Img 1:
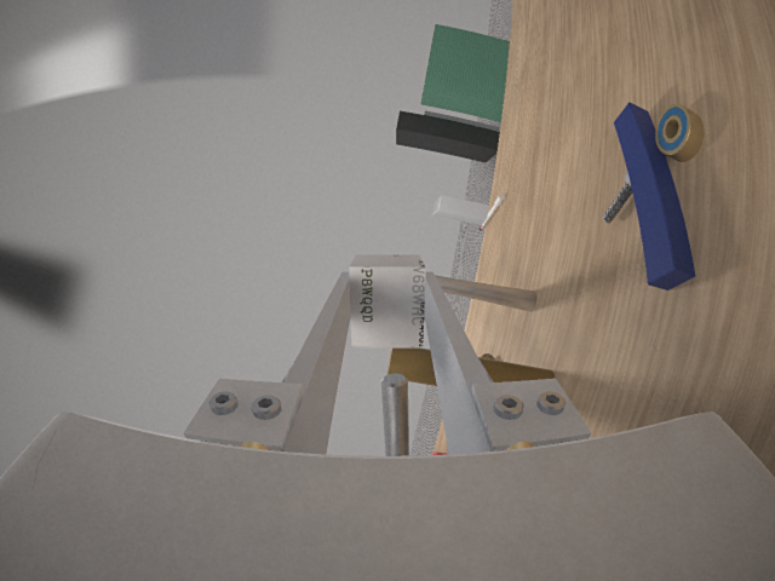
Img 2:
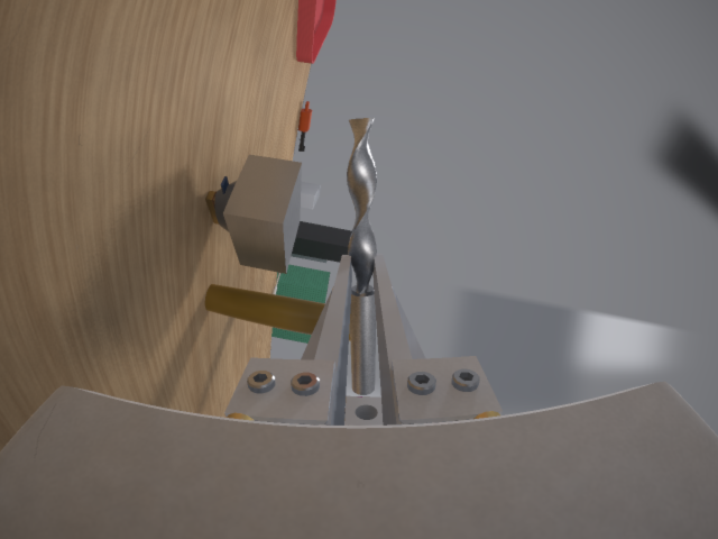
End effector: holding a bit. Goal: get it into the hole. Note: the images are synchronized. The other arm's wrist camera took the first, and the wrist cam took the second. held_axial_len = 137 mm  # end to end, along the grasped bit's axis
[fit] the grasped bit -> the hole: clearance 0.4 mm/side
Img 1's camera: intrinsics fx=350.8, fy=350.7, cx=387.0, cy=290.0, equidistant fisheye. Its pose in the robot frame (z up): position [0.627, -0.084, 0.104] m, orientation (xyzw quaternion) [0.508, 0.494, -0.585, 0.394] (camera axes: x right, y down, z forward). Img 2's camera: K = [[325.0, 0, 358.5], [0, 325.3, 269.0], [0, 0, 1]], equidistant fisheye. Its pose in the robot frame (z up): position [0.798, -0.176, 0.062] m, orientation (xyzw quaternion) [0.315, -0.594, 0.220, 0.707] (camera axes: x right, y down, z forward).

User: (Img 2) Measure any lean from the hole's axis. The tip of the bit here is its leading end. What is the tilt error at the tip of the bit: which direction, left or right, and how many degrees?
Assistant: Right, 2°
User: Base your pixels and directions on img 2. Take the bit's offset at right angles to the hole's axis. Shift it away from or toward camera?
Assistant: Away
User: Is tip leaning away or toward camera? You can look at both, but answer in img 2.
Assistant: away
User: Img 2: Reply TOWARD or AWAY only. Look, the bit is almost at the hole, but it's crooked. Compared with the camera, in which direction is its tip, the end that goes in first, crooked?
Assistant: AWAY
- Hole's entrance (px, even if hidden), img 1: (388, 338)
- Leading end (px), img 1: (394, 378)
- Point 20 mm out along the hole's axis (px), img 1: (388, 376)
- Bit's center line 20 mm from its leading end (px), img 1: (395, 413)
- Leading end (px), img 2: (363, 389)
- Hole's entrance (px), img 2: (366, 412)
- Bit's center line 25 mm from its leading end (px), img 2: (363, 353)
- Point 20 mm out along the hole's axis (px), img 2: (368, 386)
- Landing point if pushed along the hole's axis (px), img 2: (362, 414)
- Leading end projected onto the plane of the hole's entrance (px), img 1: (394, 339)
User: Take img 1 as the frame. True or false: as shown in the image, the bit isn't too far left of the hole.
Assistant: True
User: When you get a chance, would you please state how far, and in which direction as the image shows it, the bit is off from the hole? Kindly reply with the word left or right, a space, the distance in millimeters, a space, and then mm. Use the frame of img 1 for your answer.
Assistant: right 2.6 mm
